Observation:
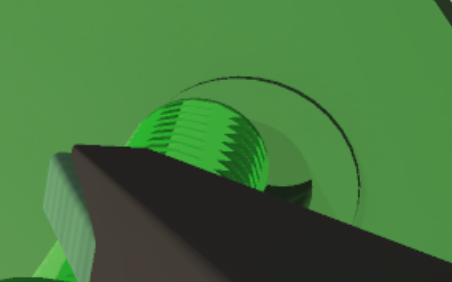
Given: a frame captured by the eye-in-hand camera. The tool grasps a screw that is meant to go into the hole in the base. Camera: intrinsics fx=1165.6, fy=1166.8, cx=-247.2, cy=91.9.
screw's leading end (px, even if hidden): x=199, y=158
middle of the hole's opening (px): x=238, y=184
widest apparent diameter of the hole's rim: 144 px
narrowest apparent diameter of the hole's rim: 130 px
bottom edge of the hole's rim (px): x=234, y=249
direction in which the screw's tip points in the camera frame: [0.49, -0.29, 0.82]
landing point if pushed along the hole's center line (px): x=215, y=142

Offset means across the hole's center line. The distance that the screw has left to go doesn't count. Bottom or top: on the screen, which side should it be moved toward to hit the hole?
bottom

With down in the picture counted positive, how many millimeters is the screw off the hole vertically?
-5 mm

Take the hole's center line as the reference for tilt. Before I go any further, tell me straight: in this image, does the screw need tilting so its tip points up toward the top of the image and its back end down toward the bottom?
No

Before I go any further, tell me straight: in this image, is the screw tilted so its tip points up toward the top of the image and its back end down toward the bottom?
Yes
